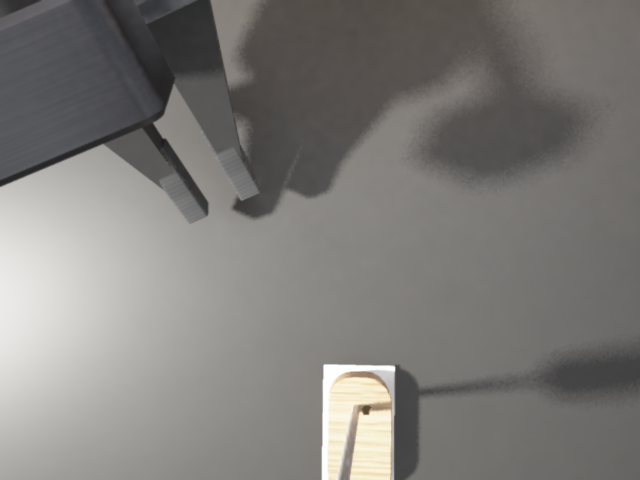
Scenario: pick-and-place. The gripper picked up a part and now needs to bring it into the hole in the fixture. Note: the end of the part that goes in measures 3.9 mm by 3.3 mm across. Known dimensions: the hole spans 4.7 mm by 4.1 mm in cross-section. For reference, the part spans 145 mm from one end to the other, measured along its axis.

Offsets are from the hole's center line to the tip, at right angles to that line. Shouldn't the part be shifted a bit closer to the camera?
No
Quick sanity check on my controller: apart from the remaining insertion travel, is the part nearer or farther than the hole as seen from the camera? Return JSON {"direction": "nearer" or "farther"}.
{"direction": "nearer"}
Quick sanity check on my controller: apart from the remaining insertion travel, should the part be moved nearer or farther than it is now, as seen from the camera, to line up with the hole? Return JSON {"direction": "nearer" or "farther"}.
{"direction": "farther"}
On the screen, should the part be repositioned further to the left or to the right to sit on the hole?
It should be repositioned further to the right.
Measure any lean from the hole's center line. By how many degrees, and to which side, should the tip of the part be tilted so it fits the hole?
5° to the left
